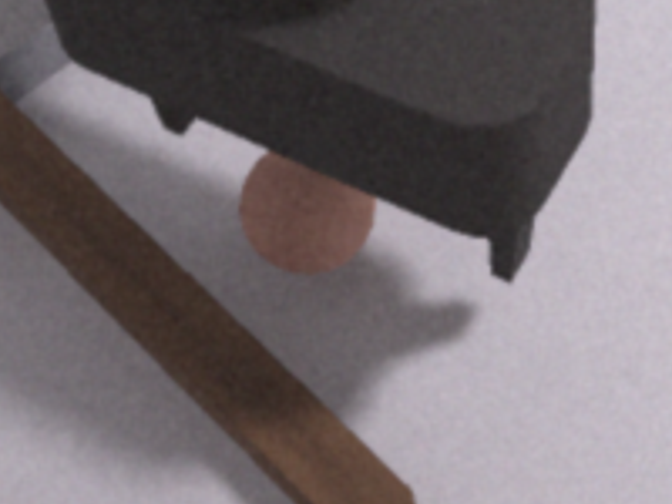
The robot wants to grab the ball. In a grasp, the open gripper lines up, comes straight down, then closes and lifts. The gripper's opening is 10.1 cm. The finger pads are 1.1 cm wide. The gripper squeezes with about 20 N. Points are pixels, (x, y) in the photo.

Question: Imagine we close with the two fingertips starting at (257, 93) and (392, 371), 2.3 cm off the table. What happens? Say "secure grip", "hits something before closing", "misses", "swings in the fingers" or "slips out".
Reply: secure grip
